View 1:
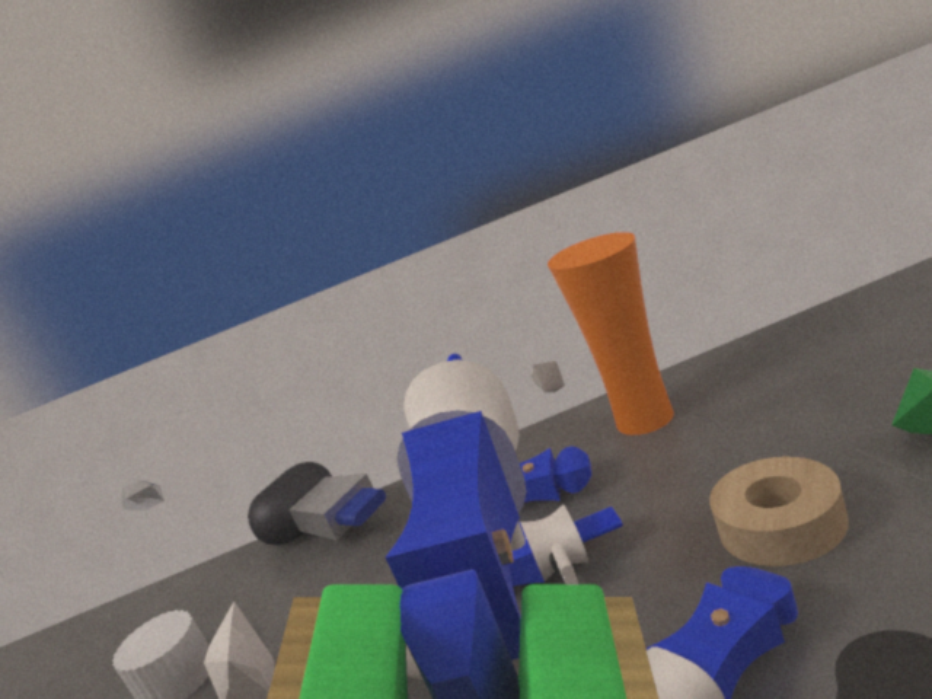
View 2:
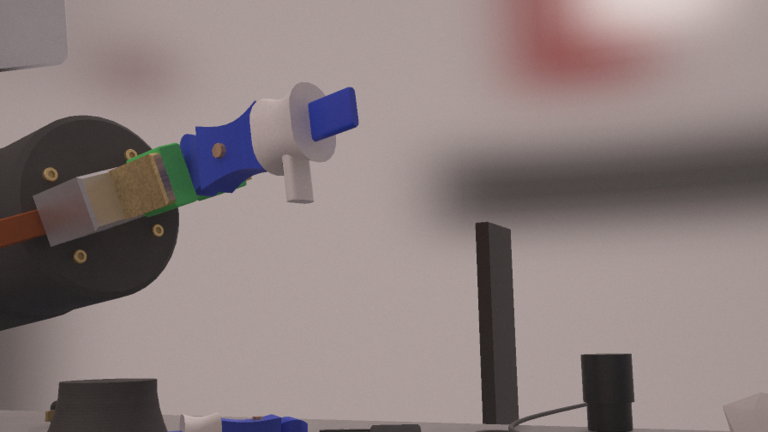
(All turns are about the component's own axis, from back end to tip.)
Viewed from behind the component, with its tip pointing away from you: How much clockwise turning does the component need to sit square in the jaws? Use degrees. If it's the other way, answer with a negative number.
18
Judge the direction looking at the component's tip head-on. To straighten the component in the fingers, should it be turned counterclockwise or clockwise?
Counterclockwise
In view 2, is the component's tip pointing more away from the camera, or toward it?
Toward
